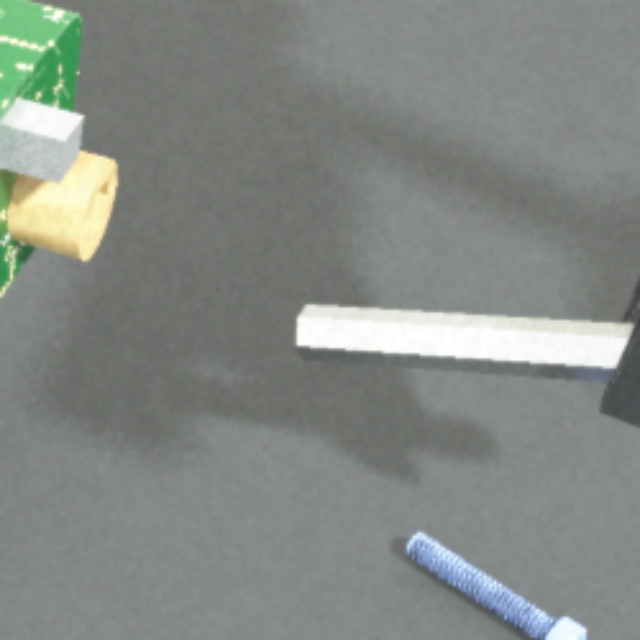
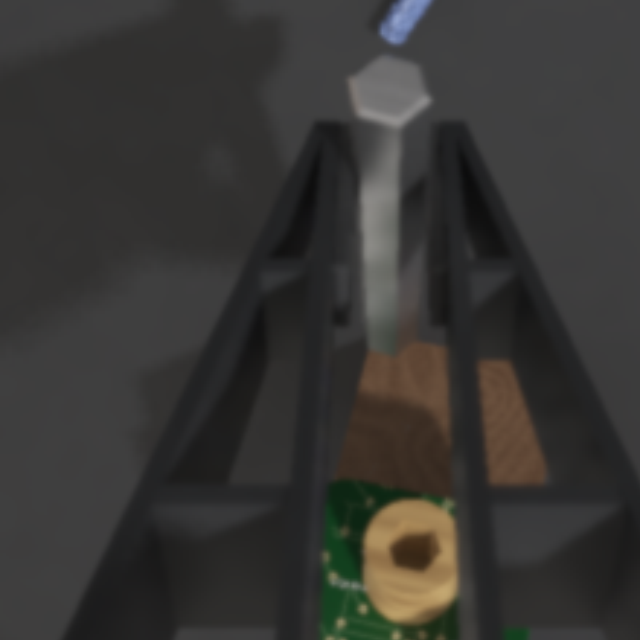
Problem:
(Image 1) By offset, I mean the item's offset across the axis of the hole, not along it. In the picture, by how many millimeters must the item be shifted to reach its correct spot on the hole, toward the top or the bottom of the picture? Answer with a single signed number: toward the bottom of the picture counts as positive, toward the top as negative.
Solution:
-7.9 mm

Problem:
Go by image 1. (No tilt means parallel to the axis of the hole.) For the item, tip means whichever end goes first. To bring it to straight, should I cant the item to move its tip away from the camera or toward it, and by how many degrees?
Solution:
Tip toward the camera, 11°

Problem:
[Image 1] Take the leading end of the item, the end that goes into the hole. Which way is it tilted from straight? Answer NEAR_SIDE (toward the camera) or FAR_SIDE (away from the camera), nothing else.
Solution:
FAR_SIDE

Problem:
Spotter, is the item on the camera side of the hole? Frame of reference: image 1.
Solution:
No

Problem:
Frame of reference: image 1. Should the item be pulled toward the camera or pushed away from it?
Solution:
pulled

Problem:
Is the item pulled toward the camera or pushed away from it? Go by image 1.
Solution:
pushed

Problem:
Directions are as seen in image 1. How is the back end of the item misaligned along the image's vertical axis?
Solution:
Tilted up

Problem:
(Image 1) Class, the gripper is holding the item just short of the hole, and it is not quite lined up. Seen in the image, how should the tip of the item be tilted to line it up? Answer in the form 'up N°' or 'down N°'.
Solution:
up 12°
